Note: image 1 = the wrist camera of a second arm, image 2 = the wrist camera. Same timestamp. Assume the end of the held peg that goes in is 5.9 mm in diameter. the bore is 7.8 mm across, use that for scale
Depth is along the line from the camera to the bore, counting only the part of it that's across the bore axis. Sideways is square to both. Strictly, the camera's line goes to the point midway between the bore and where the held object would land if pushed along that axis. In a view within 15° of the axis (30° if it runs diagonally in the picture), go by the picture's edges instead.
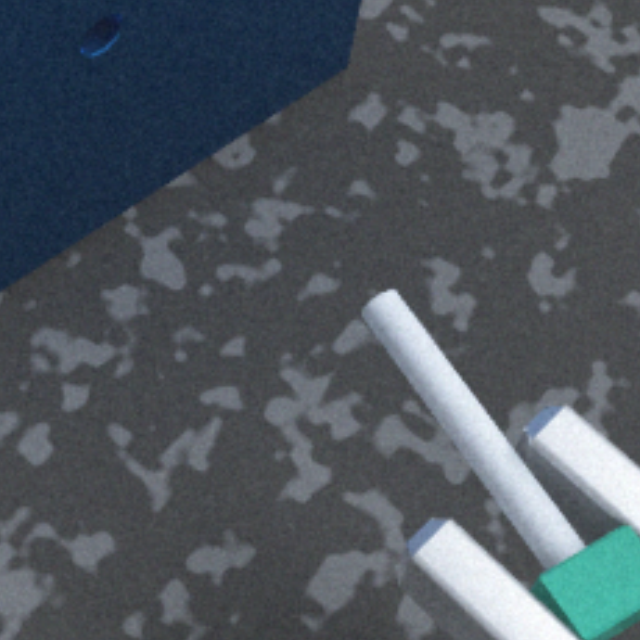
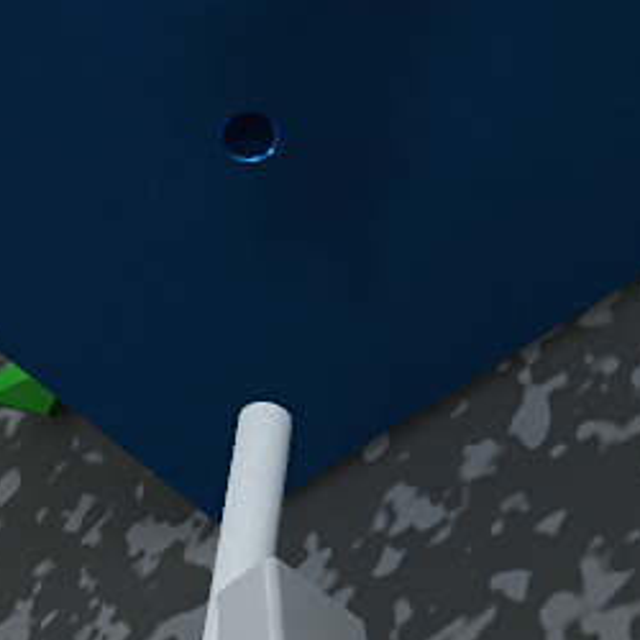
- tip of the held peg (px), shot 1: (378, 303)
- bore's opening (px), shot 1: (102, 35)
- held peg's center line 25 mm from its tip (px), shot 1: (485, 448)
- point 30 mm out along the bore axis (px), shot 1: (224, 166)
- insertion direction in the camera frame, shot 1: [-0.59, -0.69, 0.41]
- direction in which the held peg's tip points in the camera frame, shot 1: [-0.49, -0.75, 0.44]
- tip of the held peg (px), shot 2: (265, 420)
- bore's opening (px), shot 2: (248, 136)
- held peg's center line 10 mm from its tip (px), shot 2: (255, 491)
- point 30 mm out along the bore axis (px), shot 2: (242, 264)
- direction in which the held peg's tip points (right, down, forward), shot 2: [0.14, -0.63, 0.76]
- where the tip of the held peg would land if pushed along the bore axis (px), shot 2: (273, 128)
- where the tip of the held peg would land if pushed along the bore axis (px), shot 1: (121, 29)
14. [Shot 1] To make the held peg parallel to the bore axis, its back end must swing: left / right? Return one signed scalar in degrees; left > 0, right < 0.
-6.7
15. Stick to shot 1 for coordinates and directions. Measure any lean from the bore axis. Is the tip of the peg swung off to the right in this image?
Yes.
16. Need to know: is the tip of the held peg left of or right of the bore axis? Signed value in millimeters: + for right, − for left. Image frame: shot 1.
2.8
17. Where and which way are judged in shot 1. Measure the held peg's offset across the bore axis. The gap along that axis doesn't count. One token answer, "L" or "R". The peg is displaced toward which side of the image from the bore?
R
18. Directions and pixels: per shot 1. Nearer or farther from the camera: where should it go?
nearer
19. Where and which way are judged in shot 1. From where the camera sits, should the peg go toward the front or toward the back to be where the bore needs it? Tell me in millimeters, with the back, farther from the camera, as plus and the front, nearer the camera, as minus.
-2.7 mm
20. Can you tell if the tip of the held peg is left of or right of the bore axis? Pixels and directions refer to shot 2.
right
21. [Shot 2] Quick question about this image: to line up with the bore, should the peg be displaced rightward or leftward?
It should be displaced leftward.
